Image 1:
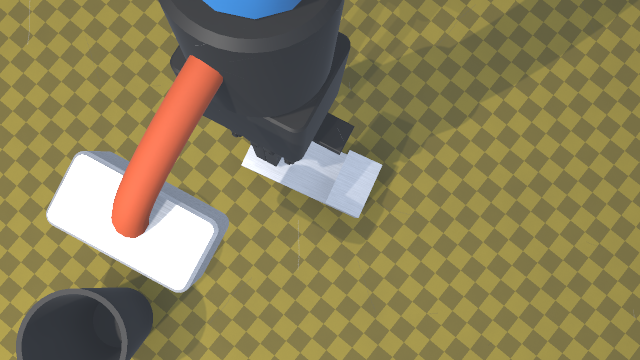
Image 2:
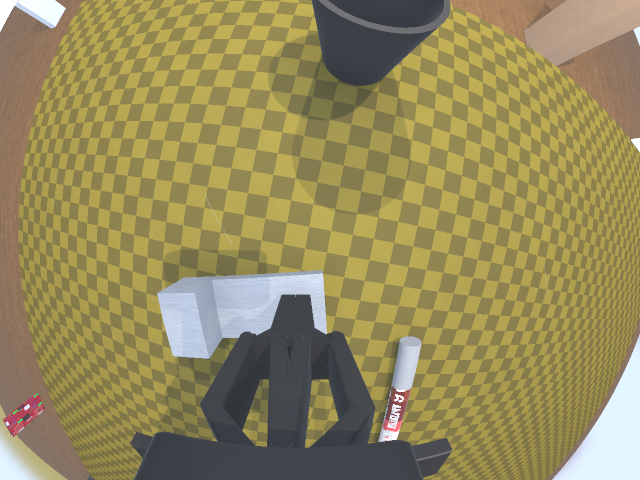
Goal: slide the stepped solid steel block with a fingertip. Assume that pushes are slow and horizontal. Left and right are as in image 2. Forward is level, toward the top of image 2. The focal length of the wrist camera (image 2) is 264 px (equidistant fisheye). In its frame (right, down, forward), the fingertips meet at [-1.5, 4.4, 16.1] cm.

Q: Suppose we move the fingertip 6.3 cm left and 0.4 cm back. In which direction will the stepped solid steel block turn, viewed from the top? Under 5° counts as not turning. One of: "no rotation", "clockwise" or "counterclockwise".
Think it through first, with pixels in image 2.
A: The push goes from [296, 310] to [202, 312].
In image 2, it goes mostly left.
The center of mass is at [225, 311].
The push's line passes through the center of mass.
Pushing left, through the center of mass, slides it with almost no turn.
Answer: no rotation

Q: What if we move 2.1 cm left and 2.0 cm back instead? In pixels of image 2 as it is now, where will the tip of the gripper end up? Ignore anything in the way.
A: [265, 338]
